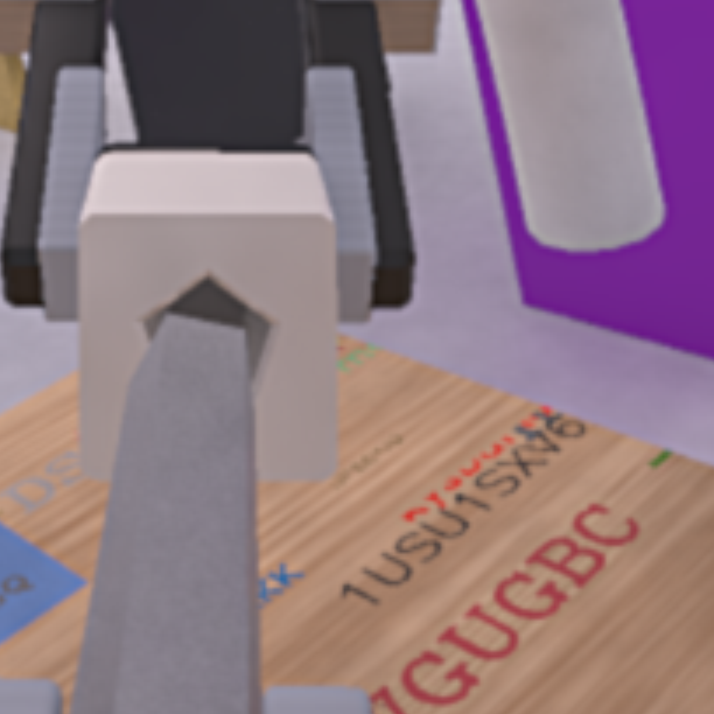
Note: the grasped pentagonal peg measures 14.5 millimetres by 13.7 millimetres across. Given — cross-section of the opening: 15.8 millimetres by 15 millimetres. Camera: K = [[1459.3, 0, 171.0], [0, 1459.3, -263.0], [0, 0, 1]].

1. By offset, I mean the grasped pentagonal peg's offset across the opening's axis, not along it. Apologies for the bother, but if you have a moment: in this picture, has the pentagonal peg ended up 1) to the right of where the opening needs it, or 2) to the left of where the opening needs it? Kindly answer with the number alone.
2
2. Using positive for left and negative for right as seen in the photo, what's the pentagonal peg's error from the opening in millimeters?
+1 mm
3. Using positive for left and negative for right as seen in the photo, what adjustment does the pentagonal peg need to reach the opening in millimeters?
-1 mm
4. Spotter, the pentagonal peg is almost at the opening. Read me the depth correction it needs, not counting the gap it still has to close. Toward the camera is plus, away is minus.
-2 mm
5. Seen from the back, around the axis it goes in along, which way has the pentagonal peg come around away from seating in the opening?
Counterclockwise
